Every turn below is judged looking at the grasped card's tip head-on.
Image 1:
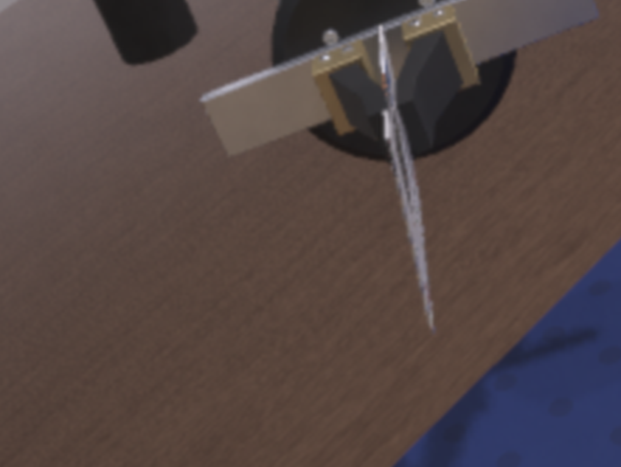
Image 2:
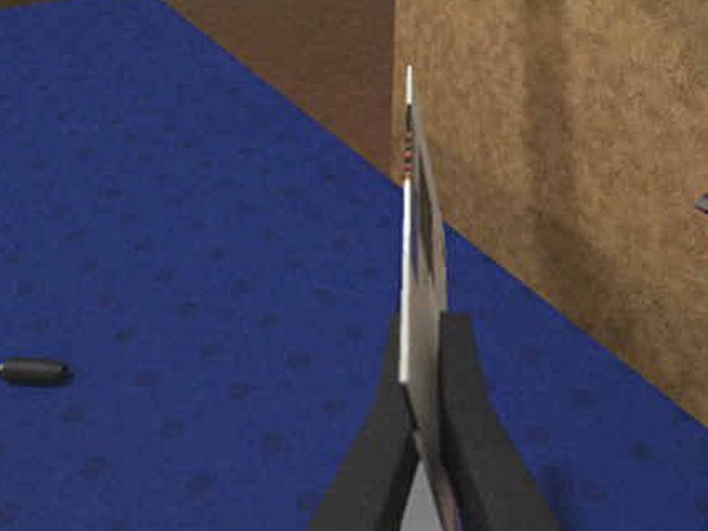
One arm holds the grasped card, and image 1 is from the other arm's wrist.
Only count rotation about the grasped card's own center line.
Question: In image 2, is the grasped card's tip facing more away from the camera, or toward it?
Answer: Away
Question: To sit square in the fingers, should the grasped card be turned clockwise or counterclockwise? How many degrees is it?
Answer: Counterclockwise, 9°
